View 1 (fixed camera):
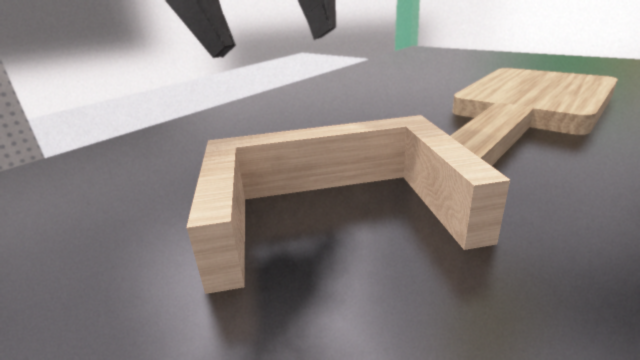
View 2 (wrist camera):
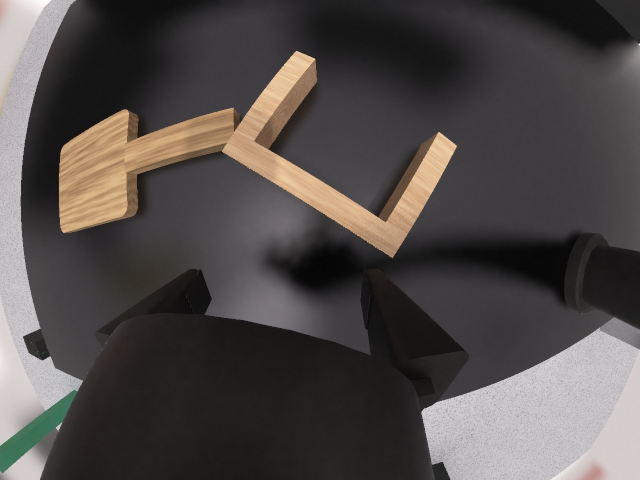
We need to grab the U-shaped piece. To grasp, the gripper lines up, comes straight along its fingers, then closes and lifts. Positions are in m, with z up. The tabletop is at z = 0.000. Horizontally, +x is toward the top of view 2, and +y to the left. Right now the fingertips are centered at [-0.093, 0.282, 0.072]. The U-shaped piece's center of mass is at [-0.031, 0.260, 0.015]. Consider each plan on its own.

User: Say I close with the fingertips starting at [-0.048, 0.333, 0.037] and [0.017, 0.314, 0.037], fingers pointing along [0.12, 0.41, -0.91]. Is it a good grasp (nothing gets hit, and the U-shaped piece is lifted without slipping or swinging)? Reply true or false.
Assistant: false

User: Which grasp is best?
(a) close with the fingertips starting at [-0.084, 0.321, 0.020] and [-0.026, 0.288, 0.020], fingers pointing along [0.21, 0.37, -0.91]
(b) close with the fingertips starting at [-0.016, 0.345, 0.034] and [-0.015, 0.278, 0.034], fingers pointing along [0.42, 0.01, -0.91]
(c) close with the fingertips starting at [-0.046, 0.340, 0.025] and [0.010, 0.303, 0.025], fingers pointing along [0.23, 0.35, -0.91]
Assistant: (a)

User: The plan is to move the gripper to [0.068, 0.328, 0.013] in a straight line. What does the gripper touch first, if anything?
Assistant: The U-shaped piece
